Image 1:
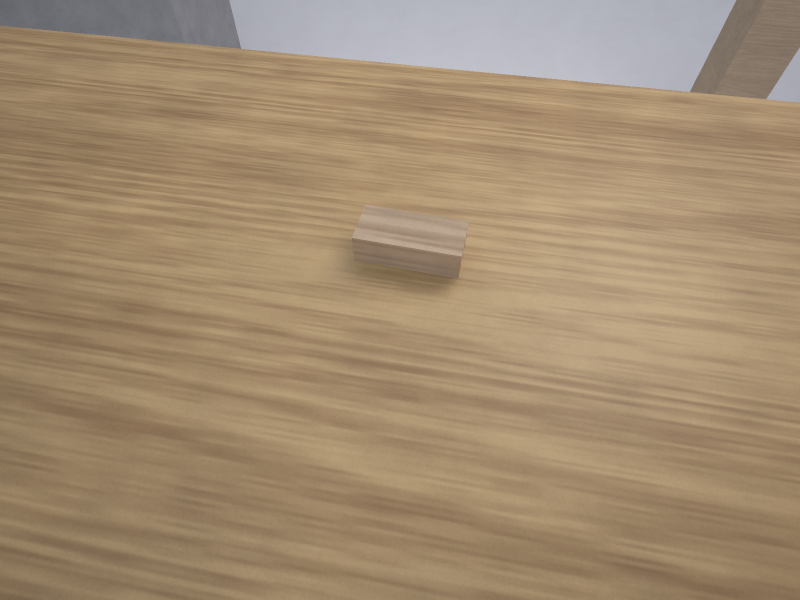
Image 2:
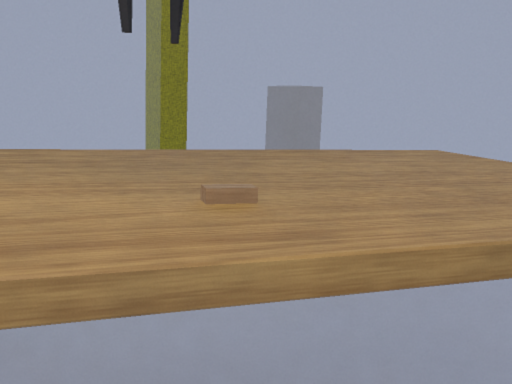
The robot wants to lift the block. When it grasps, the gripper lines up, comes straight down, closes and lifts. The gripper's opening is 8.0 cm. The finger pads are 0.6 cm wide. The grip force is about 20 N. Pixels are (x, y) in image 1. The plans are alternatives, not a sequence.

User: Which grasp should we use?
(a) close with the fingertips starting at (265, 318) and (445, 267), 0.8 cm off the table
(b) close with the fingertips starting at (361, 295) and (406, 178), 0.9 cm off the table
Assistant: (b)
